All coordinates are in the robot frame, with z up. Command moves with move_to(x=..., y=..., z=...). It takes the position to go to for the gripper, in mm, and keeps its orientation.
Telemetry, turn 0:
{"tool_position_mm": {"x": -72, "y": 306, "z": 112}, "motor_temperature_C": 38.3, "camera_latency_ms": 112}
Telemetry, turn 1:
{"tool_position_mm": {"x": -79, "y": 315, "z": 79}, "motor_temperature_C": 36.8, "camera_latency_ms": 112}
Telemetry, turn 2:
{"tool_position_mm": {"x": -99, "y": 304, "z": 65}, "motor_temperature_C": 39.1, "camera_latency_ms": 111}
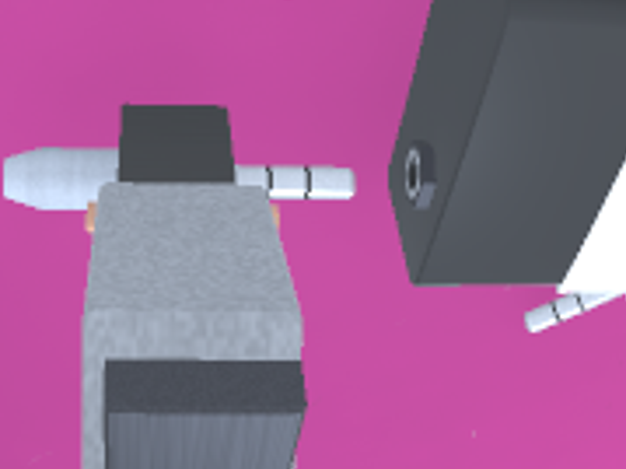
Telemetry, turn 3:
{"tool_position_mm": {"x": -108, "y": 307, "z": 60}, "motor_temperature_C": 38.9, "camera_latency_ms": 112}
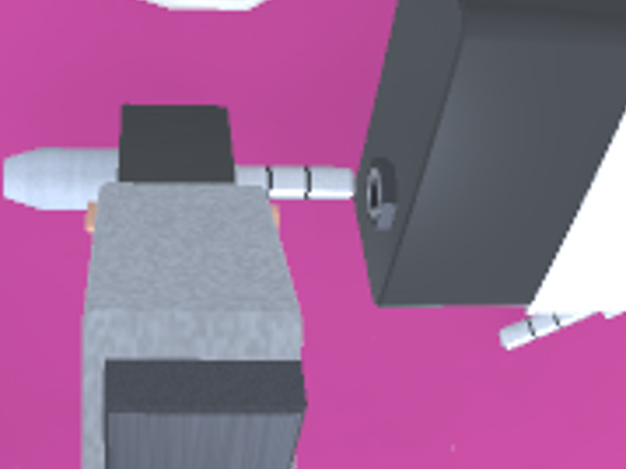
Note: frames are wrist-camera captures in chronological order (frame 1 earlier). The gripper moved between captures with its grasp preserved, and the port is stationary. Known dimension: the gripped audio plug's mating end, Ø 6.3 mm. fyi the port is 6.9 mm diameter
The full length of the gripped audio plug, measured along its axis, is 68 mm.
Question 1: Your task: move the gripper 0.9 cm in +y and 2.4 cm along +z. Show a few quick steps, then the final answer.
Now at {"x": -108, "y": 307, "z": 60}
Move by {"x": 0, "y": 9, "z": 24}
x: -108 + 0 = -108
y: 307 + 9 = 316
z: 60 + 24 = 84
Final answer: move_to(x=-108, y=316, z=84)
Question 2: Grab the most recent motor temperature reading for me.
38.9 C
